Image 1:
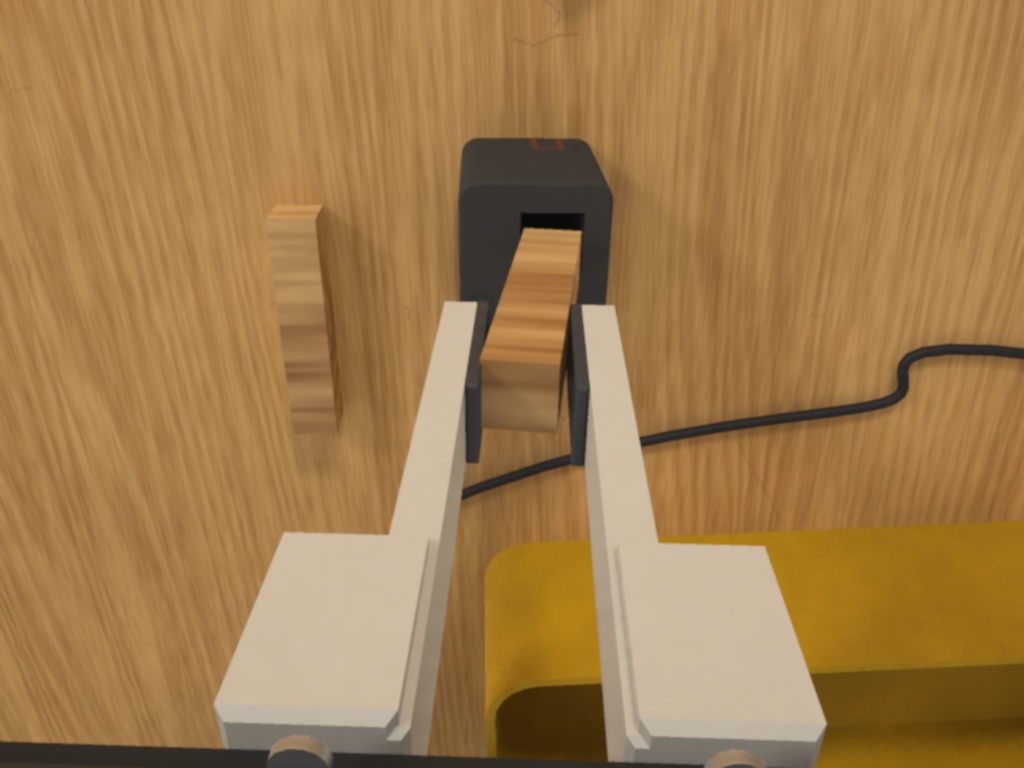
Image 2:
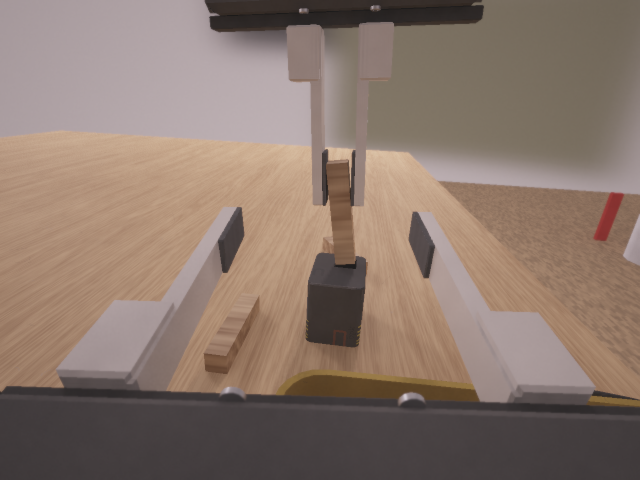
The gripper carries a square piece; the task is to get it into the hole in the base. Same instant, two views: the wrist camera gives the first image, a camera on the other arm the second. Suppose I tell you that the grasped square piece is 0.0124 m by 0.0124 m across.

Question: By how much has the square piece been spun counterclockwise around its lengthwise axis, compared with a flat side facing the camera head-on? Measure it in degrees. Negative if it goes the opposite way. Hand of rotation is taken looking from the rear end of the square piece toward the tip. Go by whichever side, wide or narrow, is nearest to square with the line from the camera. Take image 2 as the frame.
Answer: -6

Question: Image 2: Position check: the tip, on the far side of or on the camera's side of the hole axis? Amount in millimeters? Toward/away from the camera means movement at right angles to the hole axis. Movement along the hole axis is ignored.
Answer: Camera's side, 2 mm

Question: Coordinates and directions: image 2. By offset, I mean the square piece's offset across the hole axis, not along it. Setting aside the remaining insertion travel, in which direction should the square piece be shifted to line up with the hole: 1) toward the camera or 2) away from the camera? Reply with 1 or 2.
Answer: 2

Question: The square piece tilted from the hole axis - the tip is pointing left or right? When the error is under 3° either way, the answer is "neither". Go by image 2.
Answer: Right

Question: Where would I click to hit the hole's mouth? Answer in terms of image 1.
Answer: [551, 243]

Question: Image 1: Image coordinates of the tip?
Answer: [551, 256]

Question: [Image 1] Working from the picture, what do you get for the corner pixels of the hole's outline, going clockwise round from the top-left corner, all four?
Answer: [520, 212], [584, 213], [581, 273], [519, 273]

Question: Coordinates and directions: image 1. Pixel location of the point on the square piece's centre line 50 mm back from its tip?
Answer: [527, 358]

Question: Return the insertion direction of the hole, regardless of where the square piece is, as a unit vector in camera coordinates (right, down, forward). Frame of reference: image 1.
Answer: [-0.03, -0.48, 0.88]

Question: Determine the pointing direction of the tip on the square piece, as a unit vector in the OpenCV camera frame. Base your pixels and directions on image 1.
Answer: [0.12, -0.48, 0.87]

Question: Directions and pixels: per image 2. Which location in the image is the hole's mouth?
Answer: [345, 263]

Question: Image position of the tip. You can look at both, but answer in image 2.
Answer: [345, 260]

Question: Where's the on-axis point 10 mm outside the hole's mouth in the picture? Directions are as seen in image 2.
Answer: [346, 249]

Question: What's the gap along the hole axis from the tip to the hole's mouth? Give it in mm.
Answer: 3 mm

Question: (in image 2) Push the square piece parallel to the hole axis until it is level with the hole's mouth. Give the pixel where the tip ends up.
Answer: [345, 264]

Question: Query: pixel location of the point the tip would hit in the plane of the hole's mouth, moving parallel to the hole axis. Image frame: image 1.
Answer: [550, 251]
